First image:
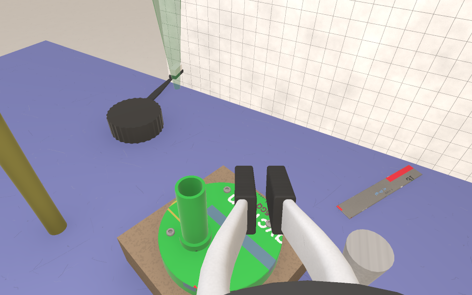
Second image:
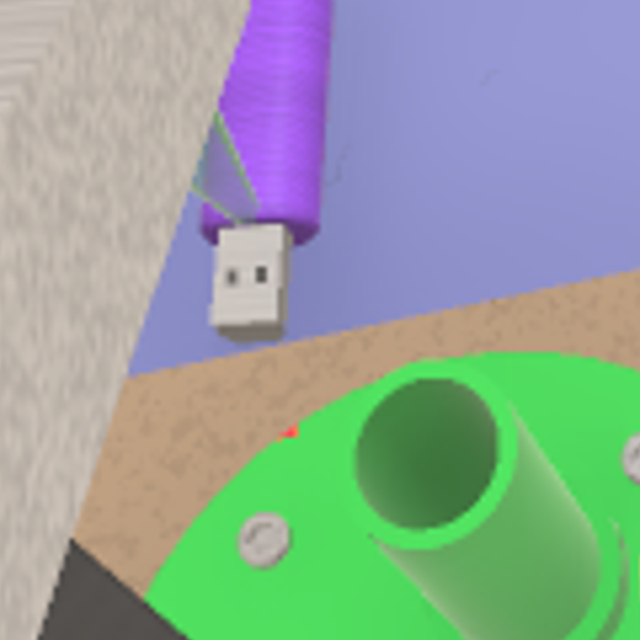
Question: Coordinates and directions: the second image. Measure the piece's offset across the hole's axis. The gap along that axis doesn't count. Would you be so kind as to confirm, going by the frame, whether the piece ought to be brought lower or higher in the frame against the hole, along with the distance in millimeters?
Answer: Lower, 1 mm
